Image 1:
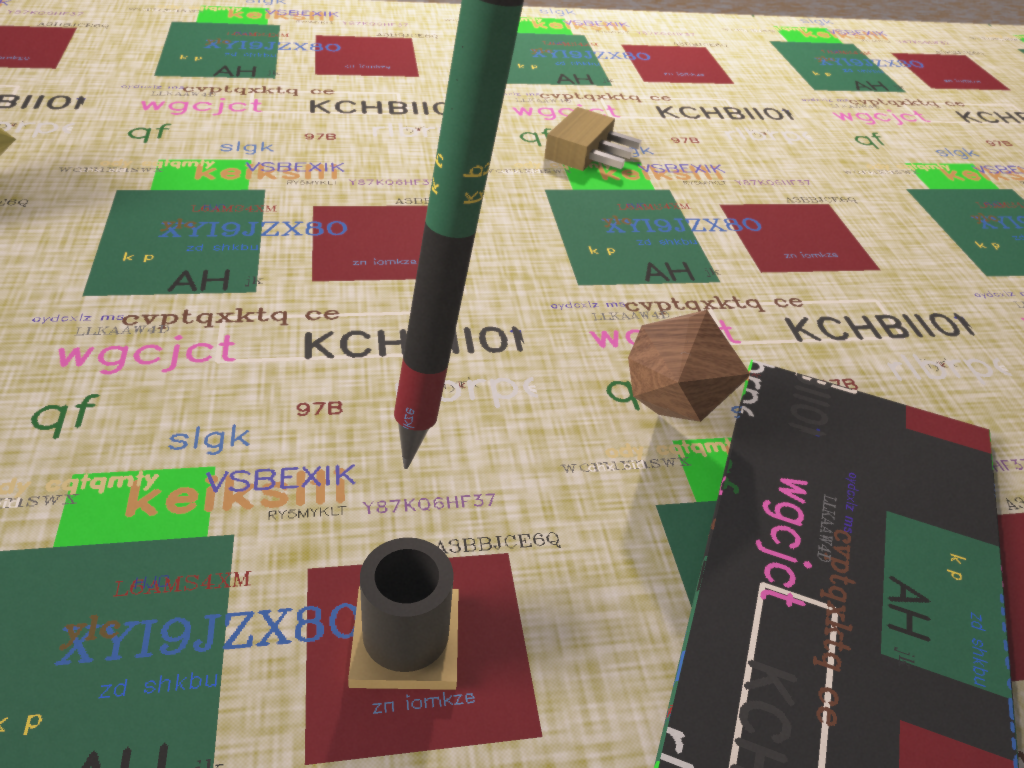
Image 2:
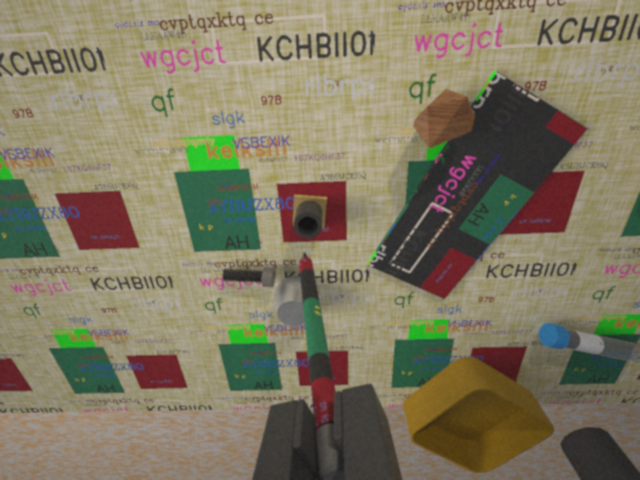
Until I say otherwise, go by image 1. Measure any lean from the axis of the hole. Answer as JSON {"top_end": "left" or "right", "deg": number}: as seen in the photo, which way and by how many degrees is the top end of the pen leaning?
{"top_end": "right", "deg": 7}
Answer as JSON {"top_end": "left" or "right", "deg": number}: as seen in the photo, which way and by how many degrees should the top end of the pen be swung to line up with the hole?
{"top_end": "left", "deg": 7}
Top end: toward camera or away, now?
away
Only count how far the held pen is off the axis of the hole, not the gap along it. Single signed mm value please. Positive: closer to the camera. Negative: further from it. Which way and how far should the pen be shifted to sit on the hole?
-0.7
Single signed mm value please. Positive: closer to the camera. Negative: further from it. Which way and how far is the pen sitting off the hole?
0.7
